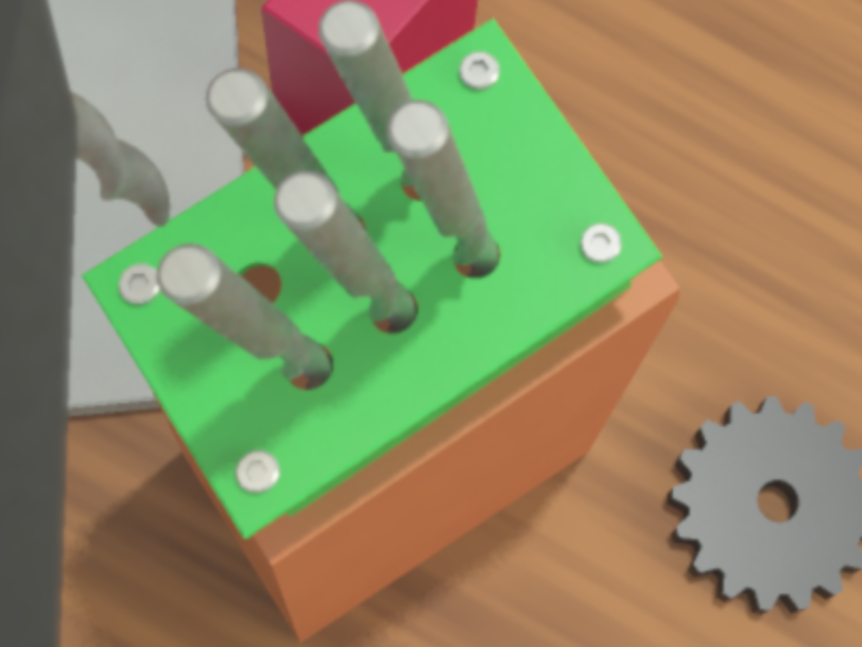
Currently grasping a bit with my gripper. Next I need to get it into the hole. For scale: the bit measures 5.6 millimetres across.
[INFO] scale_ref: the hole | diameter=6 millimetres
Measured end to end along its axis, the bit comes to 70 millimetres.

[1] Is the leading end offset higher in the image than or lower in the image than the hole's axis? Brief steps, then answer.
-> Leading end at (153, 202), hole at (257, 285)
Gap along the axis ≈ 42.4 mm
Pushed straight in, it lands at (258, 291)
Its miss has a component of 5.8 px toward the bottom of the picture
Scale that way ≈ 8.03 px/mm
Offset = 5.8 / 8.03 = 0.7 mm
Answer: lower
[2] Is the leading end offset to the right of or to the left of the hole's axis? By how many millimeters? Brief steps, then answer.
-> Leading end at (153, 202), hole at (257, 285)
Gap along the axis ≈ 42.4 mm
Pushed straight in, it lands at (258, 291)
Its miss has a component of 1.5 px right
Scale that way ≈ 8.26 px/mm
Offset = 1.5 / 8.26 = 0.2 mm
Answer: 0.2 mm right
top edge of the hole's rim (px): (259, 262)
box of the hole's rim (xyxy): [232, 262, 281, 309]
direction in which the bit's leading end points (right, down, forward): [-0.05, 0.27, 0.96]
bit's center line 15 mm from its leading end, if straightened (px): (101, 157)
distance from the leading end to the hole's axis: 0.7 mm
